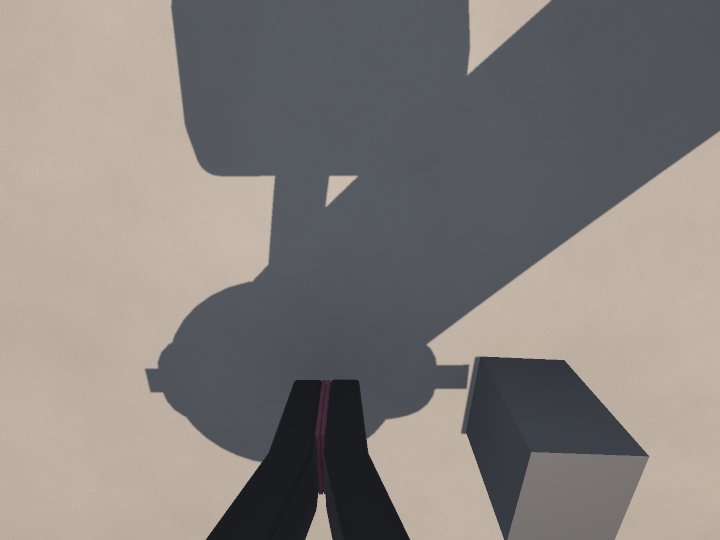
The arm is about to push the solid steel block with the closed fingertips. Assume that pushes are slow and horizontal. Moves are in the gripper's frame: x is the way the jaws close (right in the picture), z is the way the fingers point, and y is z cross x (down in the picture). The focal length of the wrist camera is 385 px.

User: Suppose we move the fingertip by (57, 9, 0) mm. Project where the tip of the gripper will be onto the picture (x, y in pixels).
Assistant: (508, 428)

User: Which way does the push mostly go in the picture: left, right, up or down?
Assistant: right

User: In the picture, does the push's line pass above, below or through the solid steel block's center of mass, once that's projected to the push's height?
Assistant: Through it

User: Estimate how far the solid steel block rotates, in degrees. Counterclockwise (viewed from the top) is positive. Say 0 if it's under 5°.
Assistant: 0

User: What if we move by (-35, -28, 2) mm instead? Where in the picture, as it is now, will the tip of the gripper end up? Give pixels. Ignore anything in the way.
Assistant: (202, 325)
